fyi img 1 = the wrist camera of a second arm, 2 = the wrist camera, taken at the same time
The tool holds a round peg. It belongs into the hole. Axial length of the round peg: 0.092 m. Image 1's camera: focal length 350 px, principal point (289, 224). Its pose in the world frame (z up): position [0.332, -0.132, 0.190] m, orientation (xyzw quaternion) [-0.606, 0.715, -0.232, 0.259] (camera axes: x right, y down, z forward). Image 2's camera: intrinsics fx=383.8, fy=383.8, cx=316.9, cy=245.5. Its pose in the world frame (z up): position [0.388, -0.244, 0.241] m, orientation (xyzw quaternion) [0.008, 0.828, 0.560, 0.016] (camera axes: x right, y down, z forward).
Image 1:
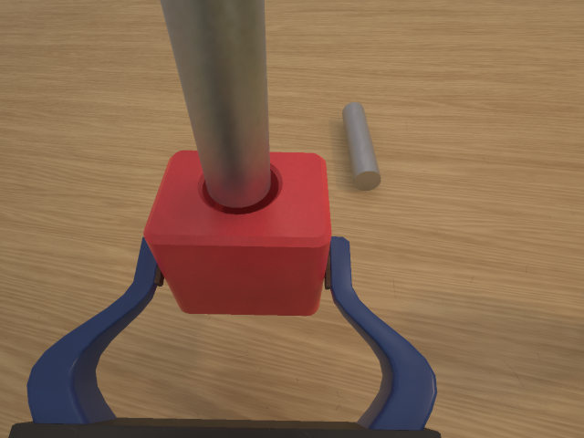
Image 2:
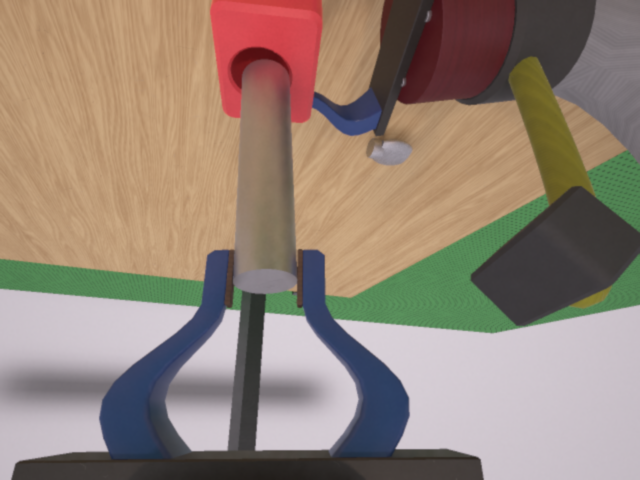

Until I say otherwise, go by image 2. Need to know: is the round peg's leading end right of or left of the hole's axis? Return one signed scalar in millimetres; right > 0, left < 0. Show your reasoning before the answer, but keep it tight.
Tip at (266, 80), hole at (260, 76)
Gap along the axis ≈ 2.4 mm
Pushed straight in, it lands at (266, 76)
Its miss has a component of 6.2 px right
Scale that way ≈ 2.4 px/mm
Offset = 6.2 / 2.4 = 2.6 mm
=> +2.6
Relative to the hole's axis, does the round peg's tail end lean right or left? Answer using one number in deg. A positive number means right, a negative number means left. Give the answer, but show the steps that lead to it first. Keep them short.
Tip at (266, 80)
50 mm back along its center line: (265, 175)
If it were straight, that would be at (258, 175)
The difference has a component of 7.2 px right
At about 2.81 px/mm, that's 7.2 / 2.81 = 2.6 mm
Its tail end leans asin(2.6 / 50) = 3° that way, so its tip points left
=> +3
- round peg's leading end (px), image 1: (239, 183)
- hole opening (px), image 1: (240, 182)
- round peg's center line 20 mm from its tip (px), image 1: (231, 131)
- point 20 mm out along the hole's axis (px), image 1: (233, 130)
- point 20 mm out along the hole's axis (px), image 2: (257, 110)
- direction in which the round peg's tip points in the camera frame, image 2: [-0.06, -0.88, 0.46]
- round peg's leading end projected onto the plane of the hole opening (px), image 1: (239, 188)
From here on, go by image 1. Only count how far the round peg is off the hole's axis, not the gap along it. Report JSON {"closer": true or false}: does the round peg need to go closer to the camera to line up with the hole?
{"closer": false}
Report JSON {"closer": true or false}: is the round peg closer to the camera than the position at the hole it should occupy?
{"closer": true}
